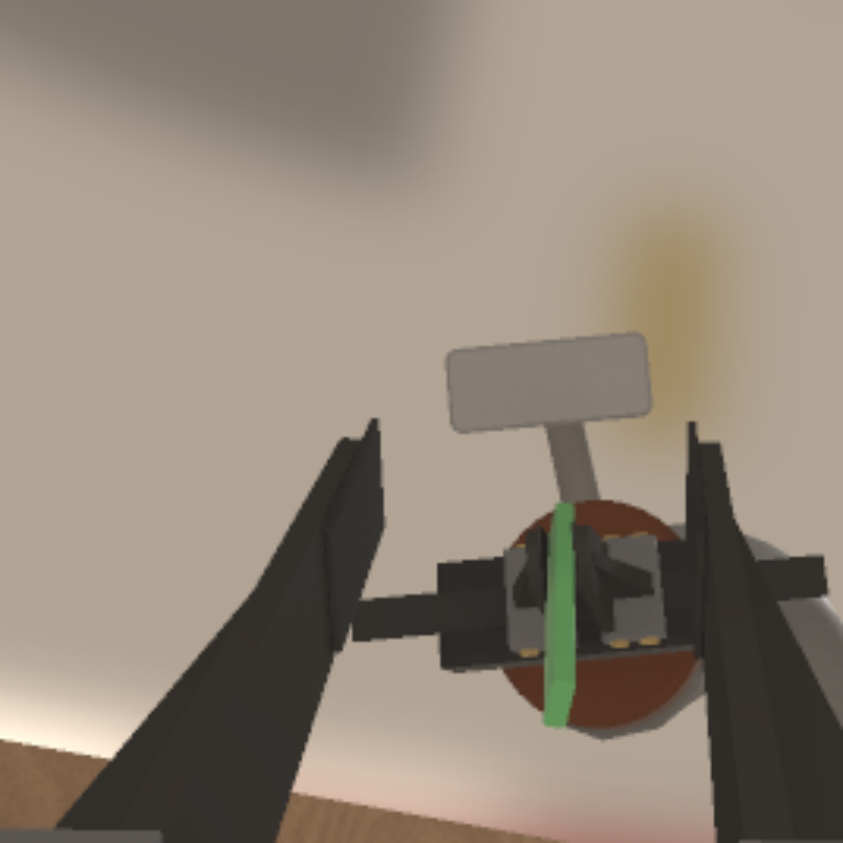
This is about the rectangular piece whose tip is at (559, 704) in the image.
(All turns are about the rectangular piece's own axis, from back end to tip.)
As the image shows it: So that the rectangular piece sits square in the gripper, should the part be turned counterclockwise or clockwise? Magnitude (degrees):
18° counterclockwise
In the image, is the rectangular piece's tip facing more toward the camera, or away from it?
Toward
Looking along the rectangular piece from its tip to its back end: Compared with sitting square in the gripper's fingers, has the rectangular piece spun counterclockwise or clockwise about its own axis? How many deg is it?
18° clockwise
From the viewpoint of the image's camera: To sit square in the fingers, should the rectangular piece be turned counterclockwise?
Yes
